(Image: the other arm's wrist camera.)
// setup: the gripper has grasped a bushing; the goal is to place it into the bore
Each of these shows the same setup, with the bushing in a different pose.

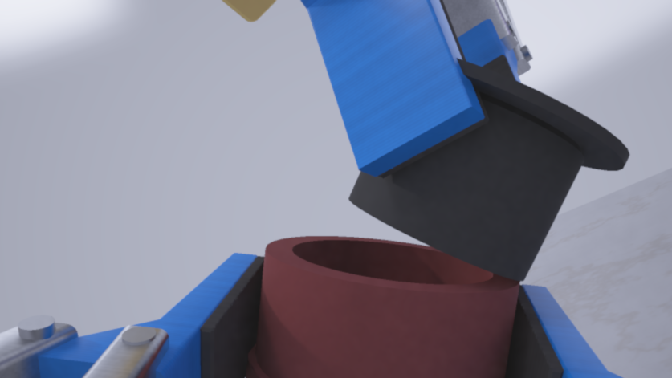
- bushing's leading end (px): (435, 237)

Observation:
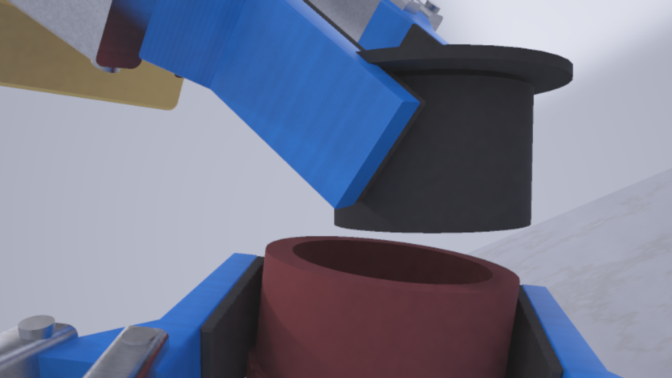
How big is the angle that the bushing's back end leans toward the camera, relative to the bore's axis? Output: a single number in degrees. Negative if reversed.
-0.8
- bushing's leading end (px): (430, 222)

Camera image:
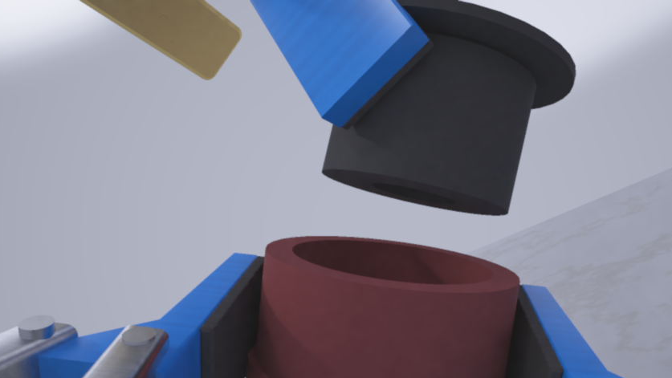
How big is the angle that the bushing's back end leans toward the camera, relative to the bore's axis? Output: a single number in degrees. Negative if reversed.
-9.4
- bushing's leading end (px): (413, 194)

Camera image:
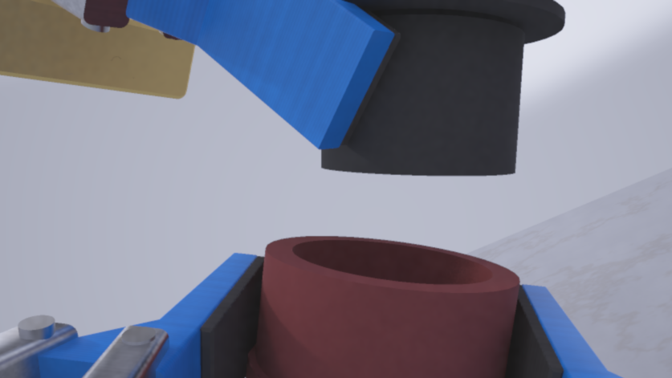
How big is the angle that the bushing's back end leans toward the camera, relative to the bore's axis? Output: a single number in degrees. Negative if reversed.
3.0
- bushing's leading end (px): (416, 169)

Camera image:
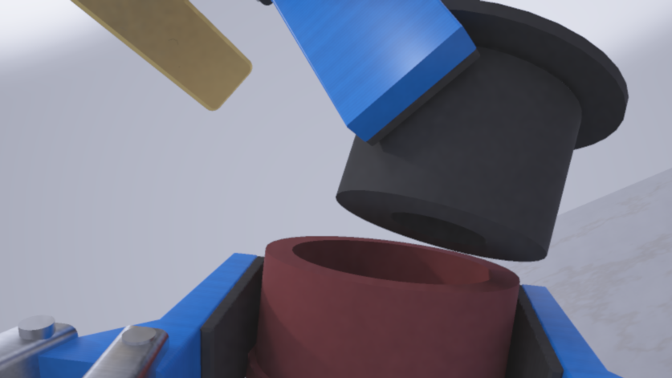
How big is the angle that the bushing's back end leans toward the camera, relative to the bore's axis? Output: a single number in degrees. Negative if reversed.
-17.1
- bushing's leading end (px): (437, 229)

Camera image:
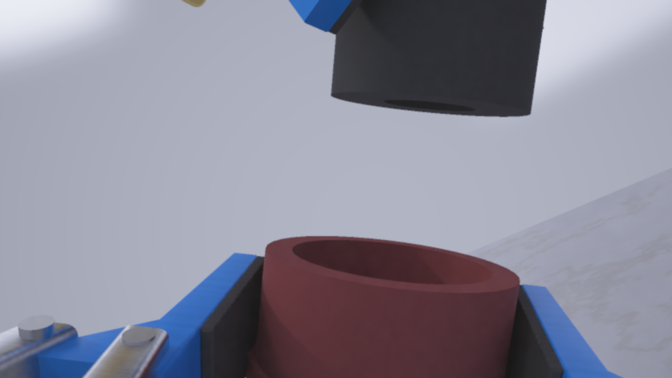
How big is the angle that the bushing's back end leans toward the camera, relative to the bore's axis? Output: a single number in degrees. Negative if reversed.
1.8
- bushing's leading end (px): (429, 105)

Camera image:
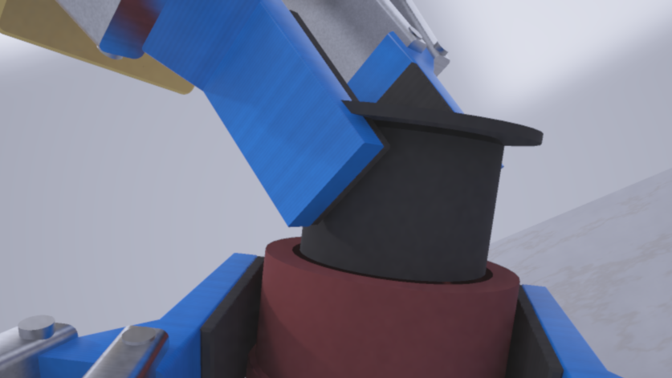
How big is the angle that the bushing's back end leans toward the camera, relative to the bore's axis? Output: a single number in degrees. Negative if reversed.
0.0
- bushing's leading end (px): (392, 258)

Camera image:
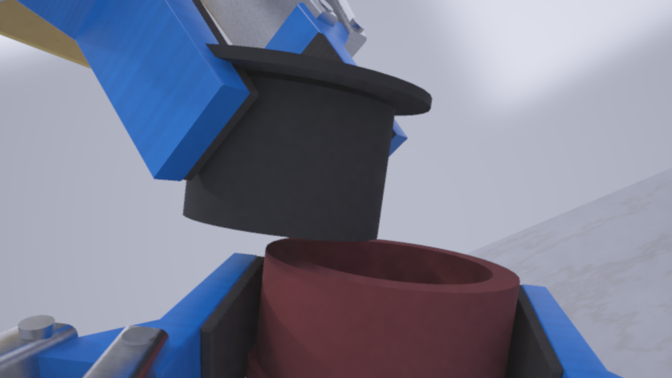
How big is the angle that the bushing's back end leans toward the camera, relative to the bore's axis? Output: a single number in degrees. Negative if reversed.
-1.7
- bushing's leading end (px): (283, 224)
